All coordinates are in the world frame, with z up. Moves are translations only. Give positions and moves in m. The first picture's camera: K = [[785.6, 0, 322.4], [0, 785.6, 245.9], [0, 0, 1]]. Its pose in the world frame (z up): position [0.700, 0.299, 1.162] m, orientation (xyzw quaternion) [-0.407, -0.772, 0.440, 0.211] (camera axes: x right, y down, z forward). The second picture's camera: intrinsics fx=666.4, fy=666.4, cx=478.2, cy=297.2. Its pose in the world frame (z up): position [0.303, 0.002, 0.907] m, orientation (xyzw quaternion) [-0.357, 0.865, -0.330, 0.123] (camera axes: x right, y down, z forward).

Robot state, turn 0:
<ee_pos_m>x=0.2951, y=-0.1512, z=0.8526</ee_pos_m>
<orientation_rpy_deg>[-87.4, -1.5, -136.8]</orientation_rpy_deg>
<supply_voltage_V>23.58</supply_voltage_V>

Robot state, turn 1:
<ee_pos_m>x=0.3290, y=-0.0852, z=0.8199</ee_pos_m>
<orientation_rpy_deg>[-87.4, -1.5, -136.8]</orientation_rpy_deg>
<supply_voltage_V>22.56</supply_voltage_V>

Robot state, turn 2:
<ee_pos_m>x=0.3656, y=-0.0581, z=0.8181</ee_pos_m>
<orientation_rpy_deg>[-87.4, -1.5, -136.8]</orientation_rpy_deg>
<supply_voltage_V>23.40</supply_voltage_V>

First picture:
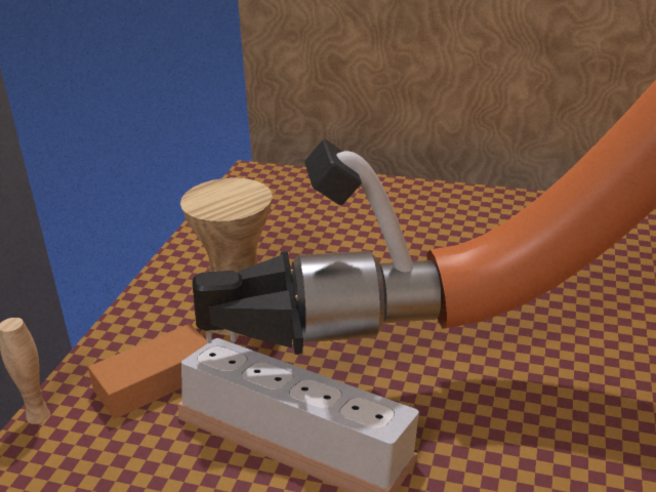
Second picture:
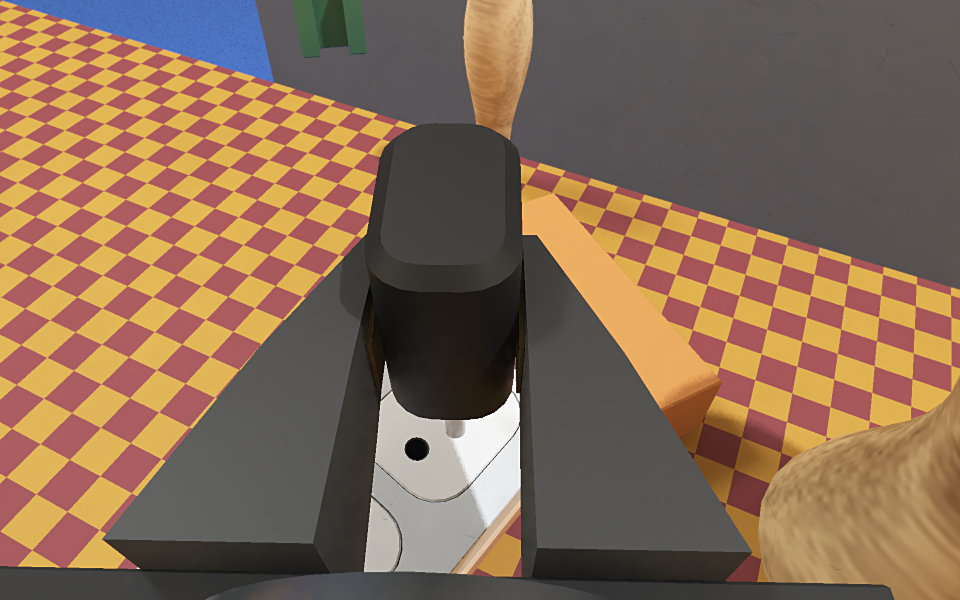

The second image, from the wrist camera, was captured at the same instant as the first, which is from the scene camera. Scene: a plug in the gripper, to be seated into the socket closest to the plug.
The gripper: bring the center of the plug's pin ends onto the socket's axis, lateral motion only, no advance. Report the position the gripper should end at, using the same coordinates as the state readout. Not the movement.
x=0.3661, y=-0.0567, z=0.8182

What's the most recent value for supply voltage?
23.40 V

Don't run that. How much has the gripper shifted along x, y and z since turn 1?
x=0.0366, y=0.0271, z=-0.0018

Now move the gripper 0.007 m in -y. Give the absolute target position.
x=0.3656, y=-0.0651, z=0.8181
